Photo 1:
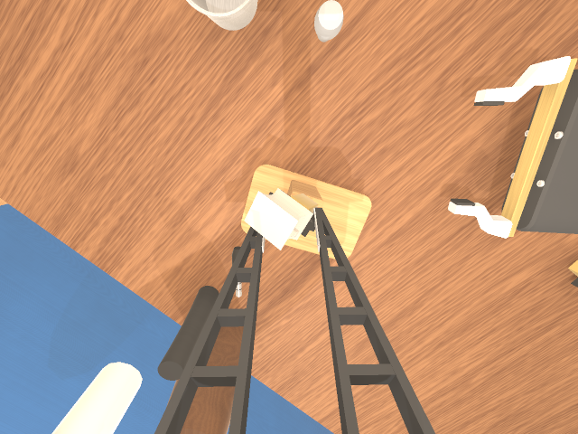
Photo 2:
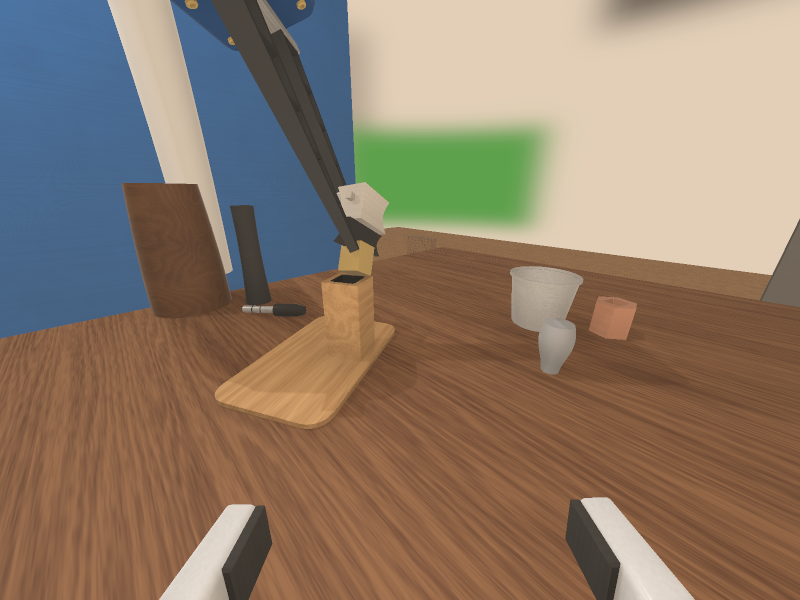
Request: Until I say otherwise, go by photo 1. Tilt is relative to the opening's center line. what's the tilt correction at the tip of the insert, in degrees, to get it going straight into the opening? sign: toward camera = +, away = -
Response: +12°
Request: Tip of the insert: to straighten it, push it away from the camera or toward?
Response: Toward
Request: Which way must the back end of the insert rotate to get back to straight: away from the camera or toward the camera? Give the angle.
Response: Away from the camera, 12°
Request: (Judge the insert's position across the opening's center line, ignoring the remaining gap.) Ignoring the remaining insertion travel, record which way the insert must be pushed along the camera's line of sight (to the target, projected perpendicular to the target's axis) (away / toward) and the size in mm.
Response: Away, 4.3 mm
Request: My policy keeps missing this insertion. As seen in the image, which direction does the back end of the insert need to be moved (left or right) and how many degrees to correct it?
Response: Right, 24 degrees
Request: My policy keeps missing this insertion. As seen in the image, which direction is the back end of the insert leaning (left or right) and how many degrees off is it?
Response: Left, 24 degrees
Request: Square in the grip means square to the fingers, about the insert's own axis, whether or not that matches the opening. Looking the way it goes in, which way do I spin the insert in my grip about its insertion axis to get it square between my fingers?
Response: Counterclockwise
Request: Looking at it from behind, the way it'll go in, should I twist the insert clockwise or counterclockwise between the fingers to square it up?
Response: counterclockwise
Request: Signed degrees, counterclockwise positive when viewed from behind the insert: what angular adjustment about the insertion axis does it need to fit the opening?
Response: +12
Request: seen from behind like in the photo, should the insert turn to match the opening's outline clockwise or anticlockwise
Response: anticlockwise
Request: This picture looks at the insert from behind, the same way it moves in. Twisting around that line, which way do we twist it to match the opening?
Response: Counterclockwise.
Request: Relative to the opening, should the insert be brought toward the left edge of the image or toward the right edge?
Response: It should be brought toward the left edge.
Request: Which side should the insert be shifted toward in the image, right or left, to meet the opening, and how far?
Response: Left, 2.5 mm
